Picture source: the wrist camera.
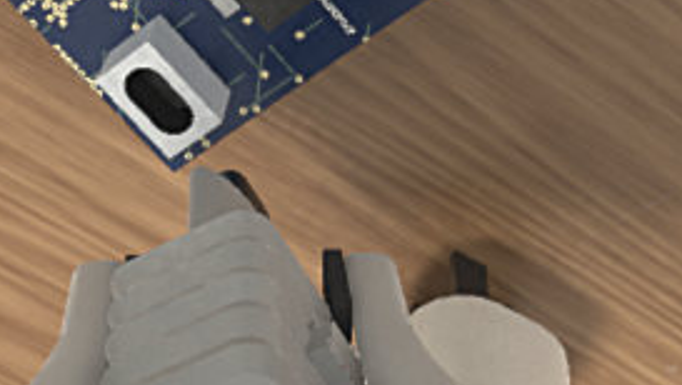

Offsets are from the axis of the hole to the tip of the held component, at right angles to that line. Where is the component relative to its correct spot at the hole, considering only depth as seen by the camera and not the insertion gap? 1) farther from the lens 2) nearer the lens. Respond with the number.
1
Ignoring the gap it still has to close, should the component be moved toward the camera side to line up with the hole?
Yes
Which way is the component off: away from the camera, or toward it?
away
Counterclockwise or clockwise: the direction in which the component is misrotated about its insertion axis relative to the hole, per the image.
clockwise
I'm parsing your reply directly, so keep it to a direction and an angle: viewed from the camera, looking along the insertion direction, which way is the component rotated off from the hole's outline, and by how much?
clockwise 11°
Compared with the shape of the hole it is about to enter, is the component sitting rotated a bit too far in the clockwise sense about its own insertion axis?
Yes
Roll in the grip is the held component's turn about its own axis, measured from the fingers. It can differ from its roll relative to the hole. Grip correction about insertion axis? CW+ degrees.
+28°
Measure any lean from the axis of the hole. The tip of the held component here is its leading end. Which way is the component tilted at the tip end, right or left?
Left
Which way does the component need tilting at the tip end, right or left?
Right
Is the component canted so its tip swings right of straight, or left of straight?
Left
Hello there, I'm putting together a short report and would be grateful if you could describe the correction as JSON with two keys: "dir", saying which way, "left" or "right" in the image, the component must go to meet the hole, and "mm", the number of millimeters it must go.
{"dir": "left", "mm": 13.8}
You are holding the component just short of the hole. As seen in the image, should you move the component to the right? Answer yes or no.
No
